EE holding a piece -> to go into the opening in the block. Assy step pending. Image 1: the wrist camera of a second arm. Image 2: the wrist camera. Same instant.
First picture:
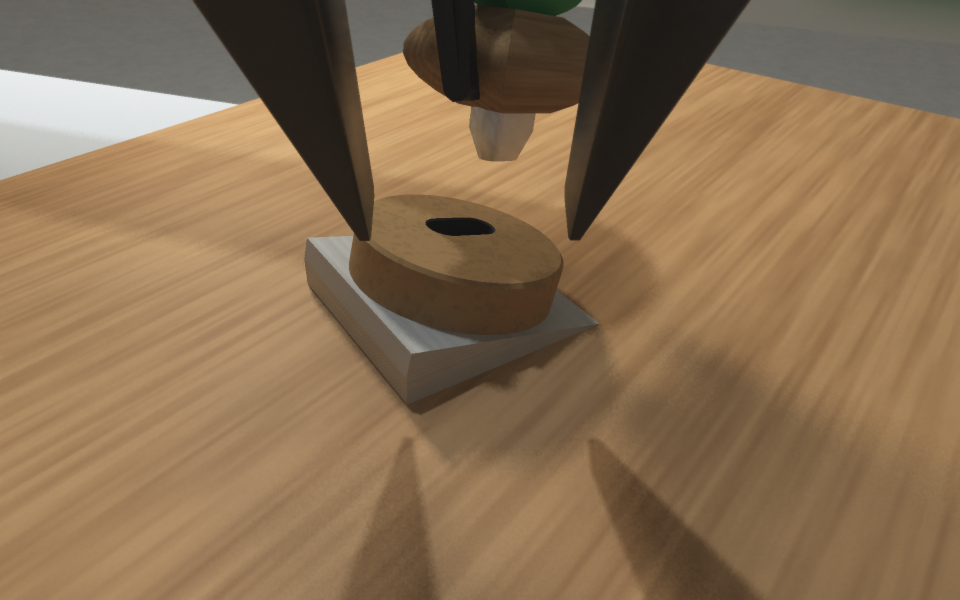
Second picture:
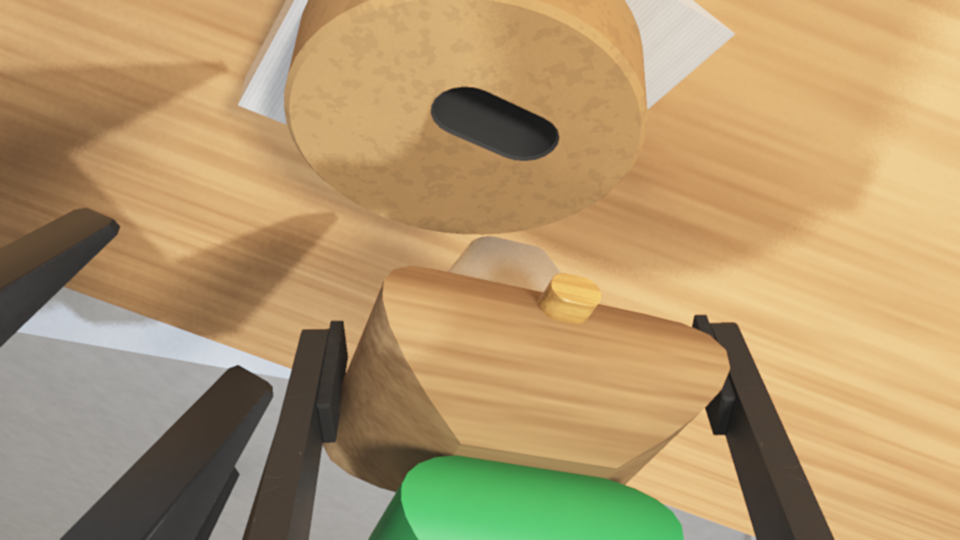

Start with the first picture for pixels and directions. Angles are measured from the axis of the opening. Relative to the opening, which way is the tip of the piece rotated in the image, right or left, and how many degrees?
Right, 6.5 degrees
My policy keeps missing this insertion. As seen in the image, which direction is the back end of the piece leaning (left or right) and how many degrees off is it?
Left, 6.5 degrees
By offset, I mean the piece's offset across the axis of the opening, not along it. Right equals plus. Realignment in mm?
-7.1 mm
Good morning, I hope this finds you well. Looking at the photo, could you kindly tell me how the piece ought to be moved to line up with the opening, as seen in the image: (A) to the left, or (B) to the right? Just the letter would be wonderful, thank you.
A
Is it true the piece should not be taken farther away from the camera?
Yes
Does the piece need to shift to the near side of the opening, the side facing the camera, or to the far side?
near
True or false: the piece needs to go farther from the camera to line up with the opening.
False
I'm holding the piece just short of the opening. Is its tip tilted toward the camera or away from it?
Toward the camera.
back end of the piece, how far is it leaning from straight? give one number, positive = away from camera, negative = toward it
+6.1°
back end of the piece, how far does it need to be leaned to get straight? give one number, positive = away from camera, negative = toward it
-6.1°
